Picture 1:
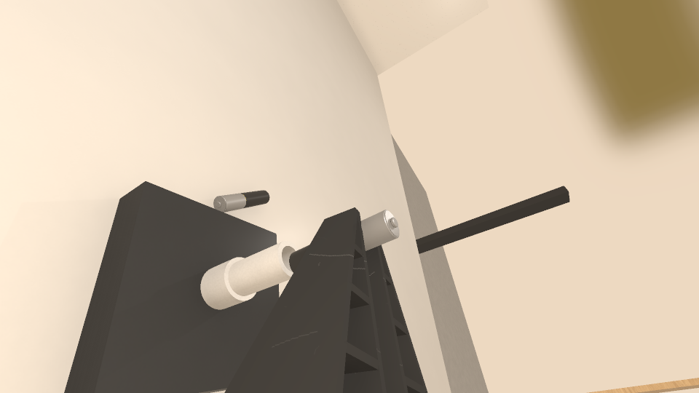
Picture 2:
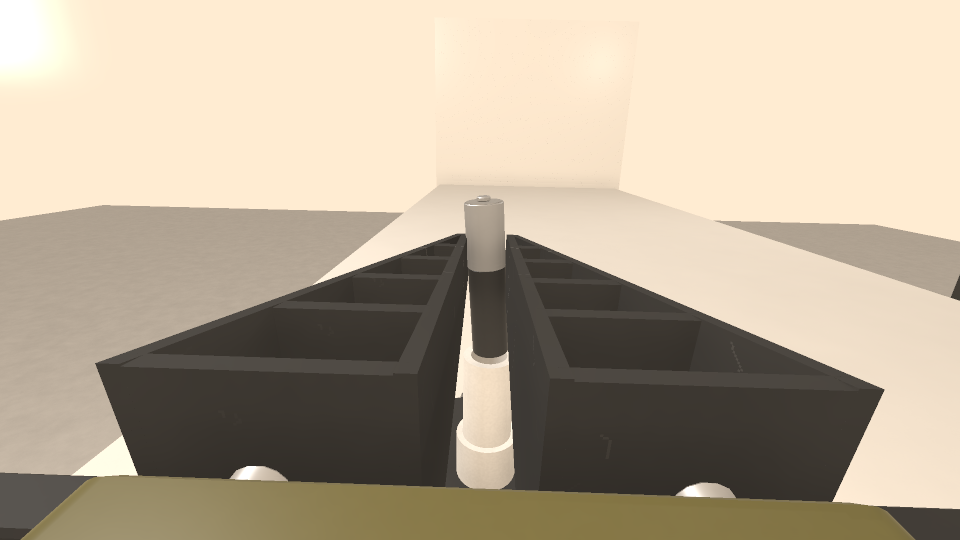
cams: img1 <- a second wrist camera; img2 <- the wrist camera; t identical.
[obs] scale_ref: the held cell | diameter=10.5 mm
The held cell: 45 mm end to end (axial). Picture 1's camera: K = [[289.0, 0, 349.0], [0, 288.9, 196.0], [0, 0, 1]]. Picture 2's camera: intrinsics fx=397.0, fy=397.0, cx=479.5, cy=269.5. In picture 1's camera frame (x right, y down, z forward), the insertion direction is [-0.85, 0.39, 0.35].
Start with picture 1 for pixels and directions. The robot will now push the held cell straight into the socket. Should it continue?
Not yet. Tilt the held cell's back end 4° farther from the camera, pivoting on its tip. Shift the held cell 3.3 mm up in the image and 2.6 mm farther from the camera. Then guide it straight in.
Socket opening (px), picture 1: (290, 258)
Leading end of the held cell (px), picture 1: (297, 264)
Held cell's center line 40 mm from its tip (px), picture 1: (382, 227)
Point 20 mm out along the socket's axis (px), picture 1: (330, 242)
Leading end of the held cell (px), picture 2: (490, 349)
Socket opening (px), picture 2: (489, 354)
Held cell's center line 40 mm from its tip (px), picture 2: (484, 216)
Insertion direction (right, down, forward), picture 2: [-0.02, 0.95, 0.30]
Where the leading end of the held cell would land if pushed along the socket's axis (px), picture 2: (490, 361)
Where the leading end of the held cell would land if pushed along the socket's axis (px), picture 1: (290, 267)
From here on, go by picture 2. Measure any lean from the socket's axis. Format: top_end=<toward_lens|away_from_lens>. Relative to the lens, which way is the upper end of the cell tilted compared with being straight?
top_end=toward_lens
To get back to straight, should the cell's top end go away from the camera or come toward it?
Away
